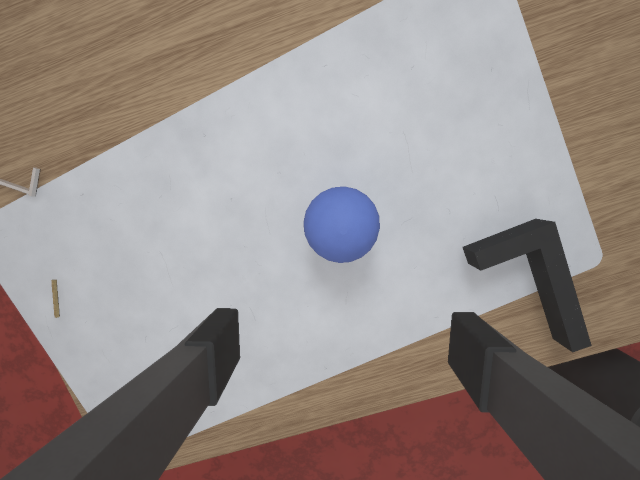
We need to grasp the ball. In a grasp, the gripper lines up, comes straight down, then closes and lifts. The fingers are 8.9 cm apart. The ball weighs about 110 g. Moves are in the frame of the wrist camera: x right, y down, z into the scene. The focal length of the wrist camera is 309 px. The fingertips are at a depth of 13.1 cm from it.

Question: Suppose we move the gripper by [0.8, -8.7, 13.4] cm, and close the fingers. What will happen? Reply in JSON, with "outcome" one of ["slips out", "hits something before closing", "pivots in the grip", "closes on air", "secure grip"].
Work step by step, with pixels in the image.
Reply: Open fingertips: [289, 185] and [393, 186]
Their height above the table: 4.9 cm
Way in: clear.
The fingers overlap it by 1.0 cm from their tips.
They meet a corner or a slope.
That's too steep for friction to hold.
Answer: {"outcome": "slips out"}
